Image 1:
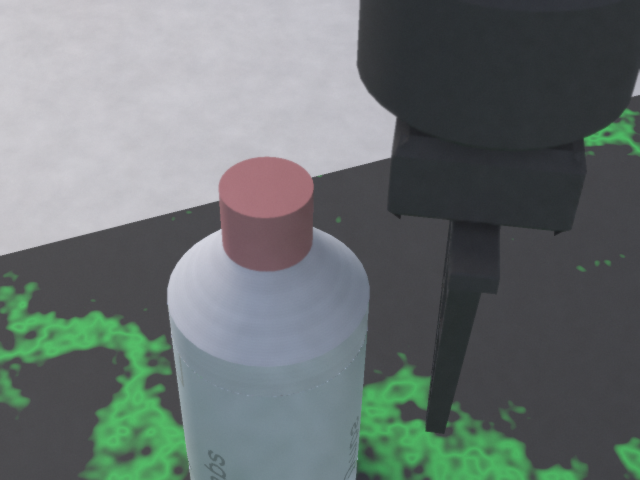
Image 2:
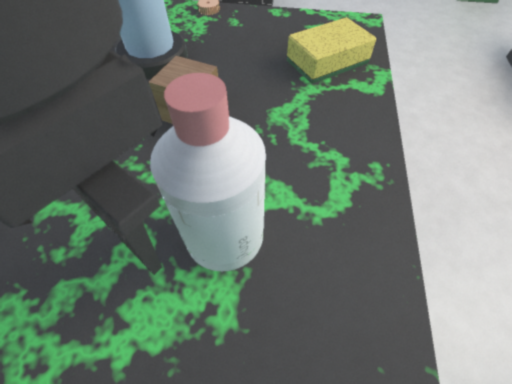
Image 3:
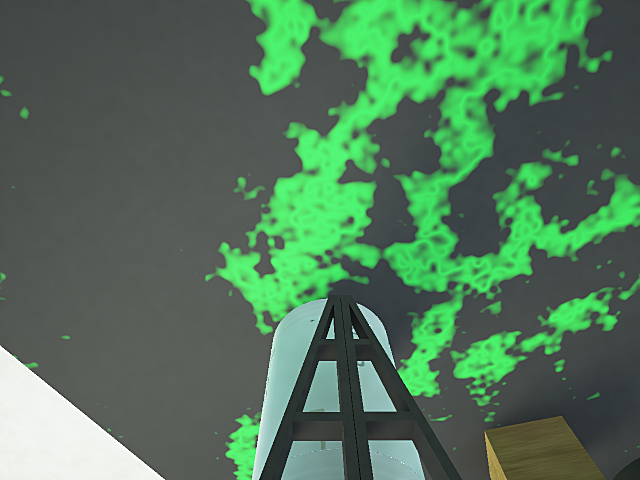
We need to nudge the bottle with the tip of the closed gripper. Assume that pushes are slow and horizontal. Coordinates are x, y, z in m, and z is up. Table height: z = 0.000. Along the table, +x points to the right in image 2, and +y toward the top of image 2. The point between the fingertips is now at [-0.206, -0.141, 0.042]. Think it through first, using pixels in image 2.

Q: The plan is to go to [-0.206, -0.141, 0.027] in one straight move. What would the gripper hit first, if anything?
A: Path of the gripper's tip: [154, 267] to [160, 275]
Height above the table: 0.042 m to 0.027 m
Nothing is in the way.
Answer: Nothing
